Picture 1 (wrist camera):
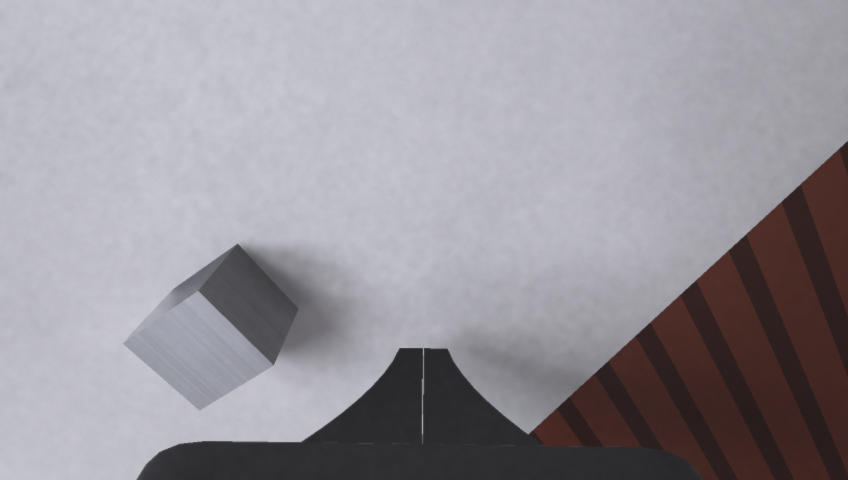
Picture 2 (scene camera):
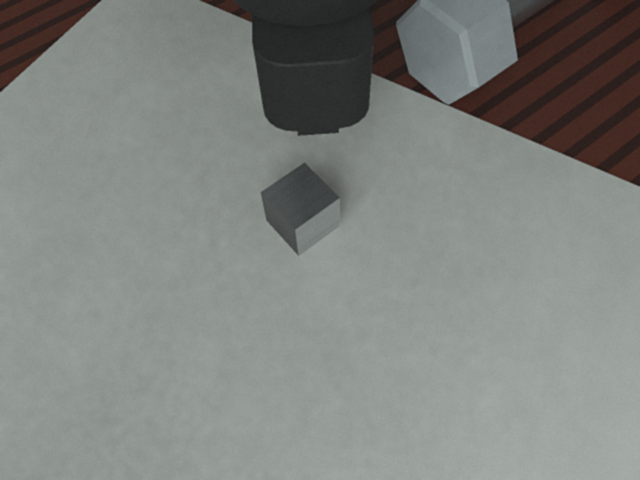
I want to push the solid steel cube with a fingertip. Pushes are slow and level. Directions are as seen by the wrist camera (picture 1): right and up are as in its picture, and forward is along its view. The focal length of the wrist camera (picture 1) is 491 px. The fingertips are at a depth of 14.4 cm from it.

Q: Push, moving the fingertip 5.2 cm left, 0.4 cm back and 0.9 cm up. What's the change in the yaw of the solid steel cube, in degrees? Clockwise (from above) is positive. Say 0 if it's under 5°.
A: 0

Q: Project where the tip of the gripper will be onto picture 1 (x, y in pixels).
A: (241, 325)

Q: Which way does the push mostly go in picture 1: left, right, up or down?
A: left

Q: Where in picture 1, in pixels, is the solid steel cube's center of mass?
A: (219, 324)

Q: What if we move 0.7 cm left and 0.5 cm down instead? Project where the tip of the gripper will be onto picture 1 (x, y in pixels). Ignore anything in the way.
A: (398, 374)

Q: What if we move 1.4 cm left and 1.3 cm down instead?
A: (374, 399)
